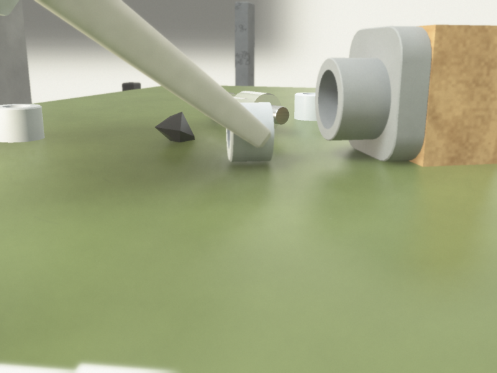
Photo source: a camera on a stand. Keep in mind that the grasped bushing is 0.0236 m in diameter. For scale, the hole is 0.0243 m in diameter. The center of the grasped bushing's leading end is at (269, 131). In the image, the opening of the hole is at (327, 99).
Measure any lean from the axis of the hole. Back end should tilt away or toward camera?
toward
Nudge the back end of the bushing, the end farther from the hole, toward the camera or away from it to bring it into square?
Toward the camera
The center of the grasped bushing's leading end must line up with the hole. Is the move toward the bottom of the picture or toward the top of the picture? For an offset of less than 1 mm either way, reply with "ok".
Up
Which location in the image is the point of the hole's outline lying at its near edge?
(338, 98)
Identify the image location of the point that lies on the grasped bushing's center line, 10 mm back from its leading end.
(244, 132)
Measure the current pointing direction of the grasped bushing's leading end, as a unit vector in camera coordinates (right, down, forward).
[0.99, -0.03, 0.12]
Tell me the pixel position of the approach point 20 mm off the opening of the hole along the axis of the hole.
(280, 100)
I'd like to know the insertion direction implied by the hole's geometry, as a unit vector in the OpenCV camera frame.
[0.98, -0.04, 0.19]
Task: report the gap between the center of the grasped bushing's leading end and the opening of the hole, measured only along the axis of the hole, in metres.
0.0253
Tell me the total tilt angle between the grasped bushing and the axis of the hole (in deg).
3.8
